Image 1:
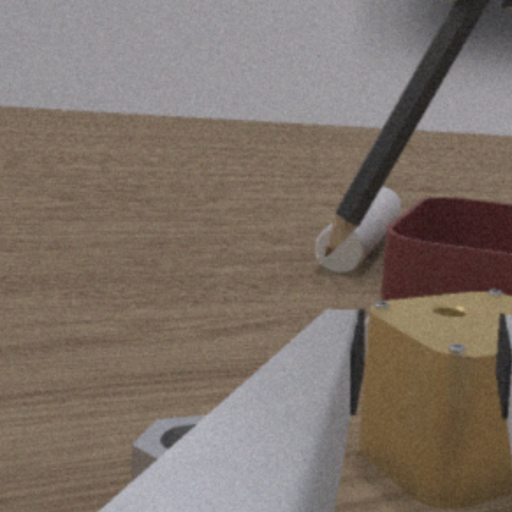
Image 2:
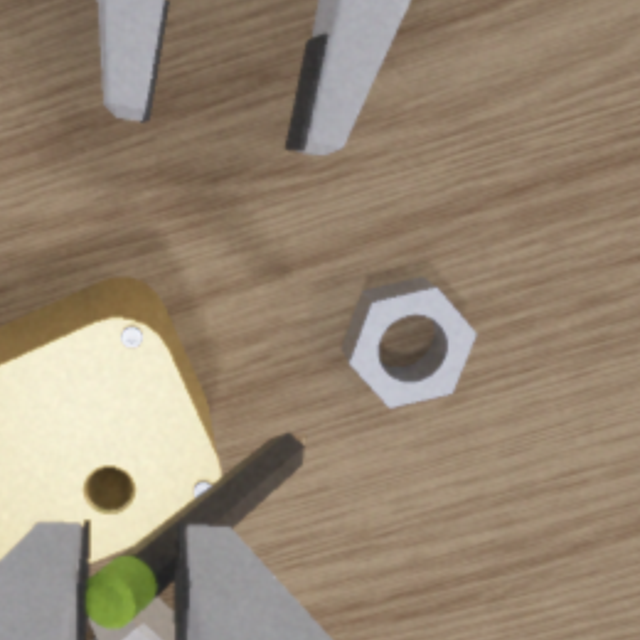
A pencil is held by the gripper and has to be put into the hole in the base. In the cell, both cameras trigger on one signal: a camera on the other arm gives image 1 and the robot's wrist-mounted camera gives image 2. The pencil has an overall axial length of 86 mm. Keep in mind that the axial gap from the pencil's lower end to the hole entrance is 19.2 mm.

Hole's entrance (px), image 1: [449, 310]
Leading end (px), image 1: [325, 256]
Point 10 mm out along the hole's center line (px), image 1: [453, 277]
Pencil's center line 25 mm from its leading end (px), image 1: [374, 171]
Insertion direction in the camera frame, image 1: [-0.11, 0.95, 0.30]
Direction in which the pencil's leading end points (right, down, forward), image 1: [-0.52, 0.83, 0.22]
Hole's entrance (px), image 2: [109, 490]
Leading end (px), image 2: [304, 436]
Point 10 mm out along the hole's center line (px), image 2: [108, 508]
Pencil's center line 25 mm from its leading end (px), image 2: [261, 472]
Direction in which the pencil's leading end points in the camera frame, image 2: [0.41, -0.31, 0.86]
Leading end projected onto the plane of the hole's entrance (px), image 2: [292, 406]
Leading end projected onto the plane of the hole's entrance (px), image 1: [321, 327]
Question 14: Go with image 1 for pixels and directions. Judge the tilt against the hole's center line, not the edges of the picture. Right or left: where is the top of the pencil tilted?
right
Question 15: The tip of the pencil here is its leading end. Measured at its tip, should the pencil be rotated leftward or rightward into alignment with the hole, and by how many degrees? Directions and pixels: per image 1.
Rightward, 25°
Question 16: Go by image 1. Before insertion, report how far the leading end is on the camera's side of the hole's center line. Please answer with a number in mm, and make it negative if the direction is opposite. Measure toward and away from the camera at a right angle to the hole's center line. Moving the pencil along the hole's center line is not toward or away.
+24.4
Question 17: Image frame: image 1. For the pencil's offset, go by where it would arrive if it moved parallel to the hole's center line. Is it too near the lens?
Yes
